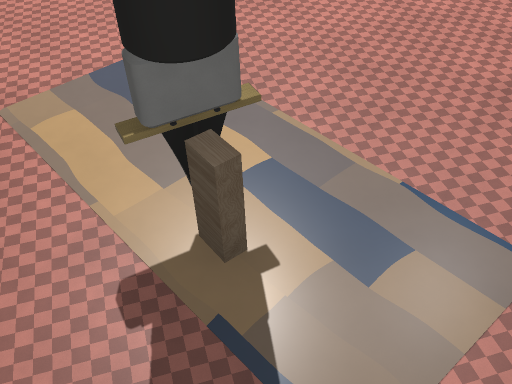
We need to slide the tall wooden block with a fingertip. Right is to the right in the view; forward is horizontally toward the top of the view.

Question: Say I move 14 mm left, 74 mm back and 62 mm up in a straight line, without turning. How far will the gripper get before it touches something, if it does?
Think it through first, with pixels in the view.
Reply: Path of the gripper's tip: [200, 185] to [160, 191]
Height above the table: 34 mm to 96 mm
After 18 mm, a finger hits the tall wooden block at [210, 128].
Answer: About 18 mm
